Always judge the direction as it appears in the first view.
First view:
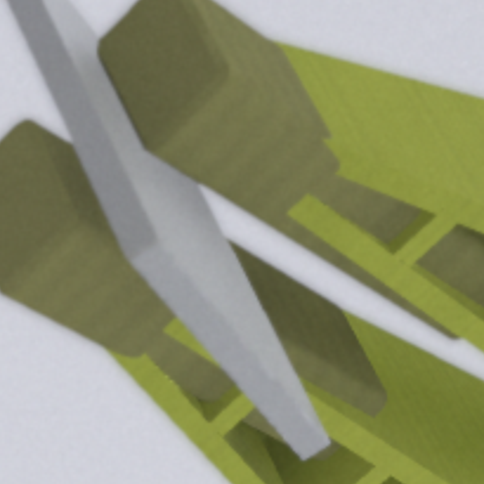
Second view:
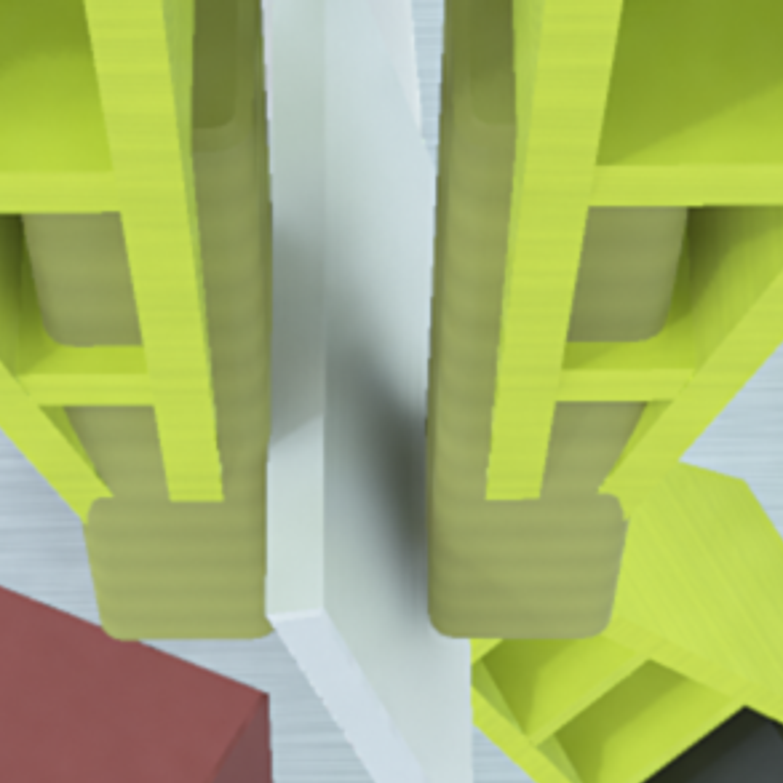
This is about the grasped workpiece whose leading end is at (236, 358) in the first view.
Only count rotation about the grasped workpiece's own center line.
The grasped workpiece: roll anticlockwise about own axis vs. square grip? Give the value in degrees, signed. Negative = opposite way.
-15
